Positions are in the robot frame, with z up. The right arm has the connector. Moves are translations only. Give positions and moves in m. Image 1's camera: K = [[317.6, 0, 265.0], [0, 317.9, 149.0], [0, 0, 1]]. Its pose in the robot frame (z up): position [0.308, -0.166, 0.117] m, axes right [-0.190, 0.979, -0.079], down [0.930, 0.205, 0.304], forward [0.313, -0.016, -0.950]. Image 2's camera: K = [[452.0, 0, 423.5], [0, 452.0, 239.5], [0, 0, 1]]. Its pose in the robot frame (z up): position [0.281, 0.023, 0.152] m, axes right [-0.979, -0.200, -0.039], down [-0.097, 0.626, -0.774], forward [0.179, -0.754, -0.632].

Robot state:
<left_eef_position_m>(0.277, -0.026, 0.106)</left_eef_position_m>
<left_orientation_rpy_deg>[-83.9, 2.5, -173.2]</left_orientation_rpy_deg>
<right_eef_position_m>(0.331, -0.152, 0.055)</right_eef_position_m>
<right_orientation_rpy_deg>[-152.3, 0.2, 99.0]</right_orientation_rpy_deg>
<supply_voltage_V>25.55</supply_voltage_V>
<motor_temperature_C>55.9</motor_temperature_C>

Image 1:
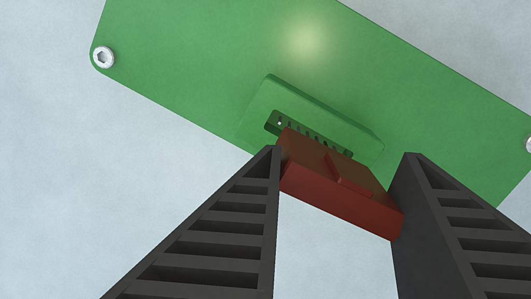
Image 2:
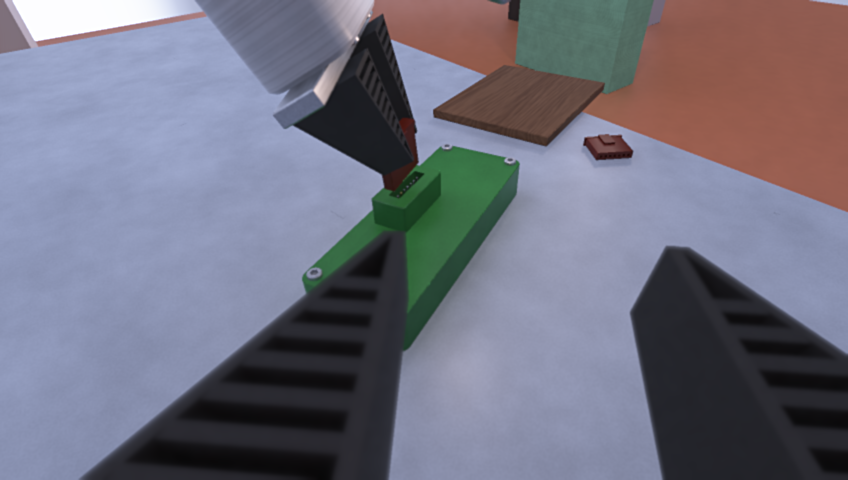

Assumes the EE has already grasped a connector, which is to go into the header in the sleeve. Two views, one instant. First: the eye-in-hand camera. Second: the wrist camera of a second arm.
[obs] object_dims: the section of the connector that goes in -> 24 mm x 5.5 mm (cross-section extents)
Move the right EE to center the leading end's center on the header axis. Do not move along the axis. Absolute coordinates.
(0.330, -0.155, 0.055)
